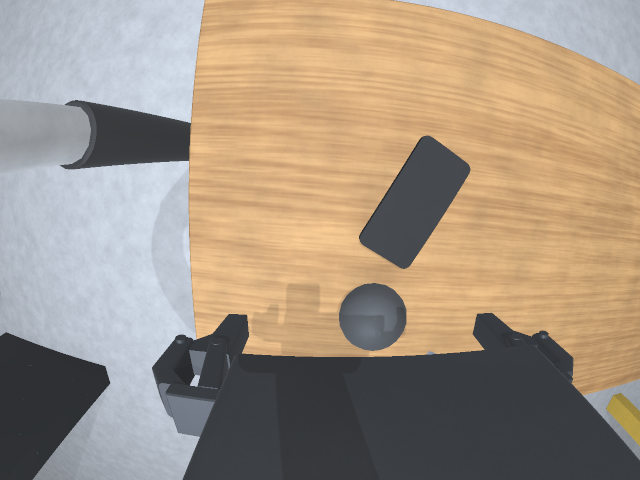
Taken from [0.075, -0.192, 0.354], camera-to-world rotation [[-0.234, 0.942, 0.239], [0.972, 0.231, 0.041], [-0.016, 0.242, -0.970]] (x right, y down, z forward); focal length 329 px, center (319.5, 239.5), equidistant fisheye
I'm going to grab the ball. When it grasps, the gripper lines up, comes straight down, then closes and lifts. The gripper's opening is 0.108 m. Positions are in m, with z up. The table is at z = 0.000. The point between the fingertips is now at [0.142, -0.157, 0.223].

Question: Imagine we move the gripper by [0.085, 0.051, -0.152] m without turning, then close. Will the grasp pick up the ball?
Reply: No.

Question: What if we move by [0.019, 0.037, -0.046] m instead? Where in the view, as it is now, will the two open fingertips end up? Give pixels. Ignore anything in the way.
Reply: [318, 329] and [482, 324]

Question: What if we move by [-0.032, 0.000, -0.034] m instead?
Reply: [272, 241] and [470, 244]

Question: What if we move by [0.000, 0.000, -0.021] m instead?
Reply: [256, 307] and [459, 306]

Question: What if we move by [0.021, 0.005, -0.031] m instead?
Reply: [262, 332] and [446, 331]

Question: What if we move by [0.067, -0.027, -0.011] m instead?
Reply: [194, 397] and [378, 406]

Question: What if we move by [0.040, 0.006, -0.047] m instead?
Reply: [263, 345] and [430, 345]

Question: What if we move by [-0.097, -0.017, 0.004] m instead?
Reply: [250, 99] and [510, 114]

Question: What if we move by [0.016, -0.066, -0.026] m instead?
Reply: [147, 296] and [334, 305]
